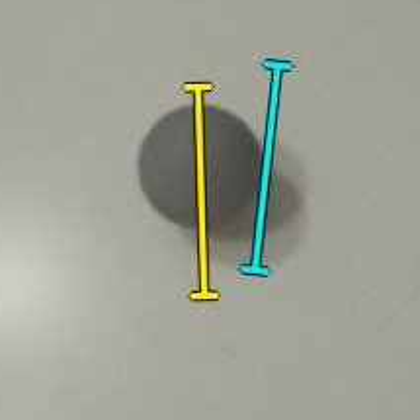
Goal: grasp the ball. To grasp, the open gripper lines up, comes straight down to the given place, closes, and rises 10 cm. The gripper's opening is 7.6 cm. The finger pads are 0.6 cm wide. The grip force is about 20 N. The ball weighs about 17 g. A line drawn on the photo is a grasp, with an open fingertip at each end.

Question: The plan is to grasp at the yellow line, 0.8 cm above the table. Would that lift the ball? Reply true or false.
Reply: true
